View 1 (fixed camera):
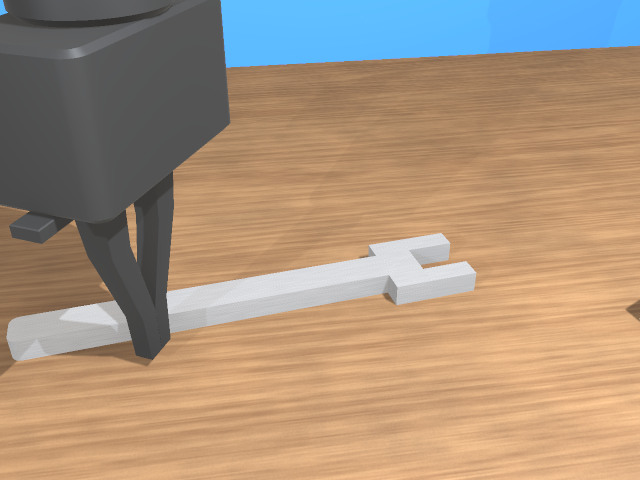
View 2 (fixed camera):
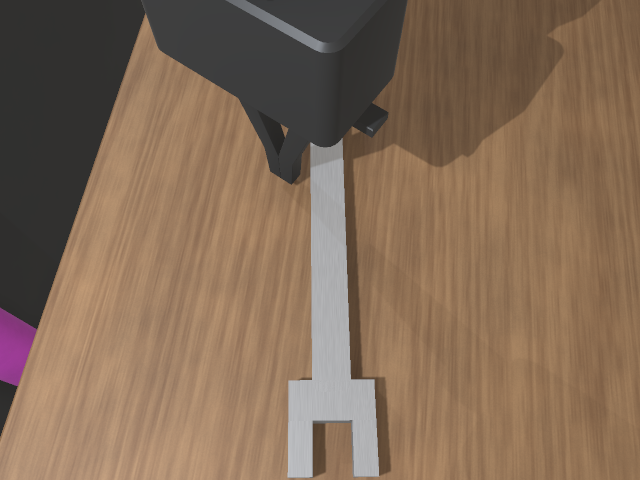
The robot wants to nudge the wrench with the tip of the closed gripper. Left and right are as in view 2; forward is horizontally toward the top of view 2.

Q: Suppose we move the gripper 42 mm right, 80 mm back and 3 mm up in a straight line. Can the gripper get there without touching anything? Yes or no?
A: No
